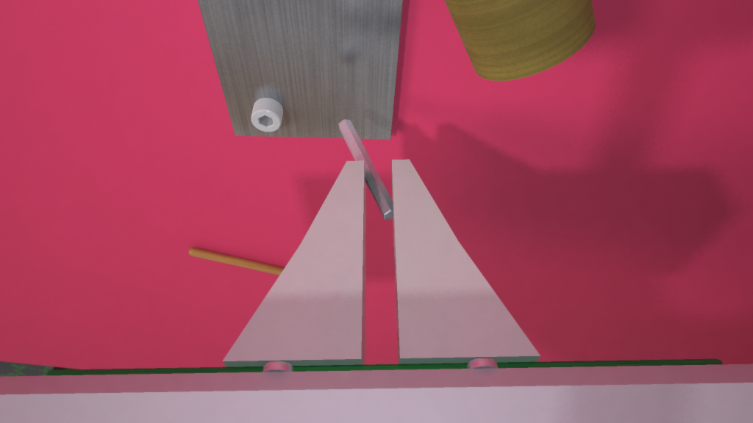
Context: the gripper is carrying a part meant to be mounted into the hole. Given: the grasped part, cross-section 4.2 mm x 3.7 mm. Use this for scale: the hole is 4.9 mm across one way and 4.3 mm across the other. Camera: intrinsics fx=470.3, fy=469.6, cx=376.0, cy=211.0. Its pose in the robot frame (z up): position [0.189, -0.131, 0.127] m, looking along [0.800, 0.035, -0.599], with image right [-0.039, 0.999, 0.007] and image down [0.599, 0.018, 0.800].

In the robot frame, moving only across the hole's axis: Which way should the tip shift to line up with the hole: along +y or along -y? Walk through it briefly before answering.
Move right ≈ -23.9 mm, along [0.18, 0.98, 0.00]
Move farther from the camera ≈ 13.7 mm, along [0.98, -0.18, 0.00]
y: -23.9 × 0.98 + 13.7 × -0.18 = -25.9 mm
So: -y

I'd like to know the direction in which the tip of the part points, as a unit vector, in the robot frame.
[-0.01, -0.37, -0.93]

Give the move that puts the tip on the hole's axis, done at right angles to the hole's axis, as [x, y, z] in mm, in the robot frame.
[9.3, -25.9, 0.0]

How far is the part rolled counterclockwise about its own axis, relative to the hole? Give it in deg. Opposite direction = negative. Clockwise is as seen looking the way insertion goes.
4

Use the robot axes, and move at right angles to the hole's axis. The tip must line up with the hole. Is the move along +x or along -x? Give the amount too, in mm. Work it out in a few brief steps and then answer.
Move right ≈ -23.9 mm, along [0.18, 0.98, 0.00]
Move farther from the camera ≈ 13.7 mm, along [0.98, -0.18, 0.00]
x: -23.9 × 0.18 + 13.7 × 0.98 = 9.1 mm
So: +x, 9.1 mm

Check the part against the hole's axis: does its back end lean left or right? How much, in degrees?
right, 21°

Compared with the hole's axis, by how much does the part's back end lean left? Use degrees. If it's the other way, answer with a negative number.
-21

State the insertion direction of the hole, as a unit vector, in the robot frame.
[0.00, 0.00, -1.00]

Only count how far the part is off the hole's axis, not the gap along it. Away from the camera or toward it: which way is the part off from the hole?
toward

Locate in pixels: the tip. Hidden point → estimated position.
(344, 123)

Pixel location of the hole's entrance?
(266, 121)

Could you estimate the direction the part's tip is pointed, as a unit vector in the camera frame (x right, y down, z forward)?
[-0.37, -0.76, 0.53]

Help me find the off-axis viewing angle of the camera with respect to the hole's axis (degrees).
44°

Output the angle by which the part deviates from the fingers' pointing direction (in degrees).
22°

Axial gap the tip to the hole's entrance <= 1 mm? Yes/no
no

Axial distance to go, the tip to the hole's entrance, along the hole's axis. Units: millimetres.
10.1 mm

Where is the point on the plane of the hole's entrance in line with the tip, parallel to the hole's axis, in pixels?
(345, 101)

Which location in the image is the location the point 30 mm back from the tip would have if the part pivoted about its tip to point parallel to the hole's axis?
(340, 203)
